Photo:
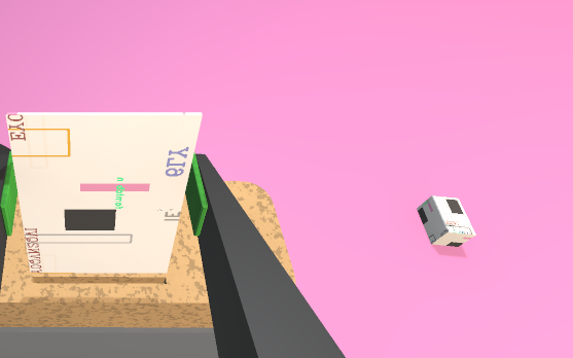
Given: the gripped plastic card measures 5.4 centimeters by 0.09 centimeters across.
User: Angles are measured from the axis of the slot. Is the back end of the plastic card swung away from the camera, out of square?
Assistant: Yes
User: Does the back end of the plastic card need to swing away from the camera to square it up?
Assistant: No
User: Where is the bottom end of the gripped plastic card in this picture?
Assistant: x=98, y=272
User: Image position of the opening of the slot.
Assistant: x=99, y=280
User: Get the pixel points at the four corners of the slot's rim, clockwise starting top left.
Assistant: x=32, y=276, x=165, y=277, x=166, y=283, x=32, y=283
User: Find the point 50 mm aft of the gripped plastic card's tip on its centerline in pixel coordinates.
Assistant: x=101, y=194
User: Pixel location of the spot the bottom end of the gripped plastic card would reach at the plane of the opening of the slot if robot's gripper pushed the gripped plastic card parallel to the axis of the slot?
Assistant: x=97, y=282
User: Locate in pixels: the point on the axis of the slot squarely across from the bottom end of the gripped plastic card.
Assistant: x=100, y=269
